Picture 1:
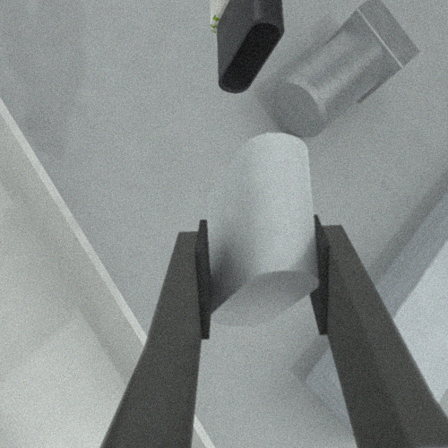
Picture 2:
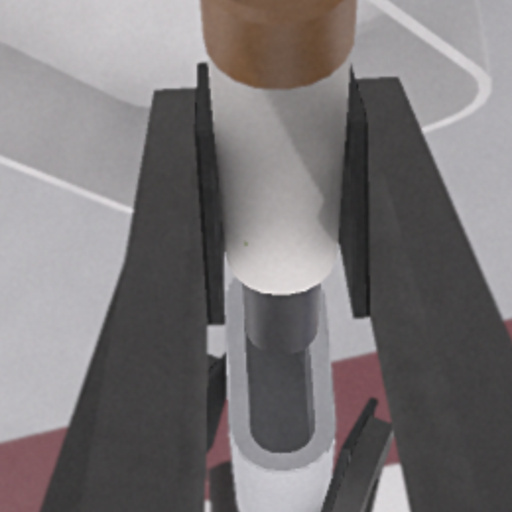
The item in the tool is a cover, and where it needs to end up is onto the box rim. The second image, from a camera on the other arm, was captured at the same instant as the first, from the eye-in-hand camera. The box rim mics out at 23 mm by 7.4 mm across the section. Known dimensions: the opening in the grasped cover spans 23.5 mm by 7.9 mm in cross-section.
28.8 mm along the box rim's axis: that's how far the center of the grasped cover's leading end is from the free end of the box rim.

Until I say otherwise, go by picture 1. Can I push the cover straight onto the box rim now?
Yes. It's lined up and straight, so guide it straight on.
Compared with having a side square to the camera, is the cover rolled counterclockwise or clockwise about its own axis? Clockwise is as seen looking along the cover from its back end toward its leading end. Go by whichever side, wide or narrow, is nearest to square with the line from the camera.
Clockwise
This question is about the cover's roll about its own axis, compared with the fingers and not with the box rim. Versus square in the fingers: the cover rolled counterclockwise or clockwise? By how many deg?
Clockwise, 25°
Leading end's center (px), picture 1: (254, 174)
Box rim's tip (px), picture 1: (249, 58)
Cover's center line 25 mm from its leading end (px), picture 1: (261, 291)
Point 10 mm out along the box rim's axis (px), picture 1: (251, 96)
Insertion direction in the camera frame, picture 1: [-0.03, -0.94, 0.34]
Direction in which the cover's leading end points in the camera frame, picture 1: [-0.03, -0.94, 0.35]
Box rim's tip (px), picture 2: (277, 252)
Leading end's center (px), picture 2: (278, 361)
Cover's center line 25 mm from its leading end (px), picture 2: (279, 433)
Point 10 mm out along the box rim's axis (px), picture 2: (278, 294)
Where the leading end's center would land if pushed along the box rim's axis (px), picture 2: (276, 251)
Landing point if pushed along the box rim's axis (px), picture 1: (249, 58)
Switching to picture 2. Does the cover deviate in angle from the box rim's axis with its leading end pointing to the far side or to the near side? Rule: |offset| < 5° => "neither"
neither
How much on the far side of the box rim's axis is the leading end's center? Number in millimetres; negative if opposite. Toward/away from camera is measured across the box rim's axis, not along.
+0.1
